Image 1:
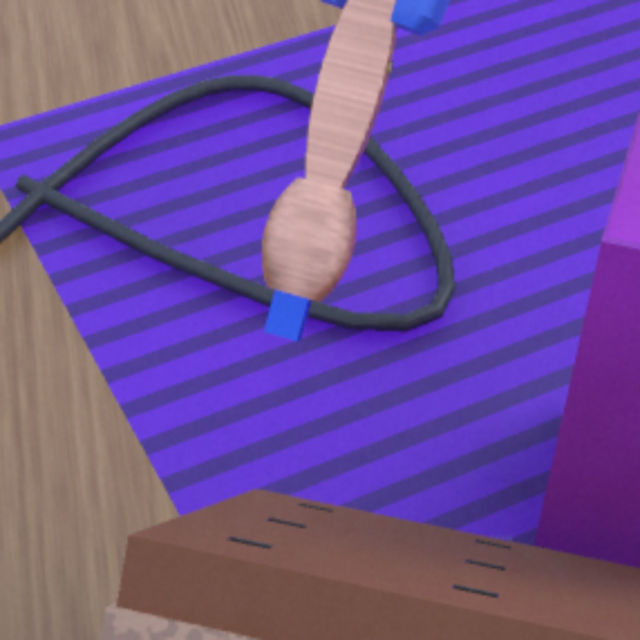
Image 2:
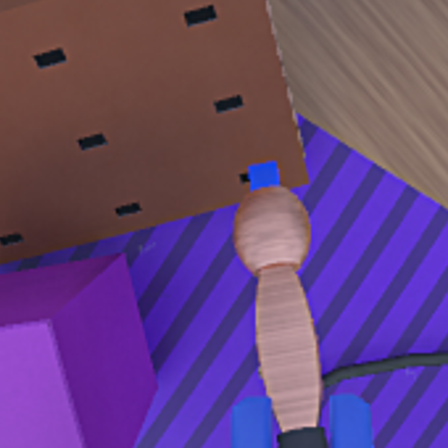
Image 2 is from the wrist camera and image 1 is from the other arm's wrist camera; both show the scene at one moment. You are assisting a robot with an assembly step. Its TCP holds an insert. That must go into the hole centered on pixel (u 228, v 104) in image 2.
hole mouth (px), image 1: [287, 522]
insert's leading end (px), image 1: [282, 336]
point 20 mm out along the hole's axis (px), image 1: [309, 399]
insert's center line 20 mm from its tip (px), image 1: [318, 205]
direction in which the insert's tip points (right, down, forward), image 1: [-0.27, 0.95, 0.15]
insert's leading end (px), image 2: [263, 168]
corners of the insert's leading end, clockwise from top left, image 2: [248, 165], [275, 160], [277, 170], [250, 175]
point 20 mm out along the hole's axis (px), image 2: [244, 170]
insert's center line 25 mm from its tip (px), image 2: [278, 279]
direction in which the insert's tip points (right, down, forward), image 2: [-0.13, -0.66, 0.74]
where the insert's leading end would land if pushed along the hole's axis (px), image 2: [237, 67]
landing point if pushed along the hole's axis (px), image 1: [248, 524]
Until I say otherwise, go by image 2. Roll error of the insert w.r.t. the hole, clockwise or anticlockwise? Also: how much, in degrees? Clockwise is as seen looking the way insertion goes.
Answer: Can't tell exactly from this view: somewhere between 33.0° clockwise and 4.0° anticlockwise. I'd look again from closer, or from another side.
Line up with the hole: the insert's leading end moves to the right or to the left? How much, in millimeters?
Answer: 3.7 mm left
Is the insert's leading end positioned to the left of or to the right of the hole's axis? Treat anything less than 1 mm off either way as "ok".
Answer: right
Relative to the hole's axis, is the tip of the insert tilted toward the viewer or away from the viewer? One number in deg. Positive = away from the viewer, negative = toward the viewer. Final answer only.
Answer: -0.1
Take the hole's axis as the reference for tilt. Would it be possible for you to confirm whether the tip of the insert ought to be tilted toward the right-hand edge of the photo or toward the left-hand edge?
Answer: It ought to be tilted toward the left-hand edge.
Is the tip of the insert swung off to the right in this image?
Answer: Yes.
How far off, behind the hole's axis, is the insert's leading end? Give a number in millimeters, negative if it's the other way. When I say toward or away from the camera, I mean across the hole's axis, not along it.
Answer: -10.1
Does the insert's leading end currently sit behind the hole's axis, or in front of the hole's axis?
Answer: in front
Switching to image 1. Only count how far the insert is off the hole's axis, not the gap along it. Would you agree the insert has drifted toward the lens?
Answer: Yes
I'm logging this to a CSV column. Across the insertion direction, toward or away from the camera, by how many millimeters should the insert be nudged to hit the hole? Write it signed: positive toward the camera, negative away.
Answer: -9.0
